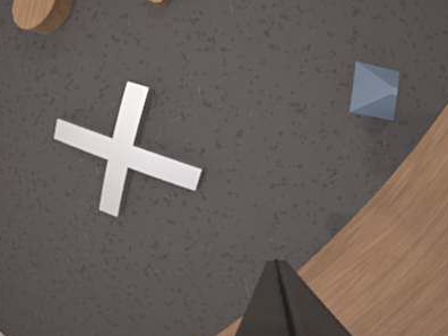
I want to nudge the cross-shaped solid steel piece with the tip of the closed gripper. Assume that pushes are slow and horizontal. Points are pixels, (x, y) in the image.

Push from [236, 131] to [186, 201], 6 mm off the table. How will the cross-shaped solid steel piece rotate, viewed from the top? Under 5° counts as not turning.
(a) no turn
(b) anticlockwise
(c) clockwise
c
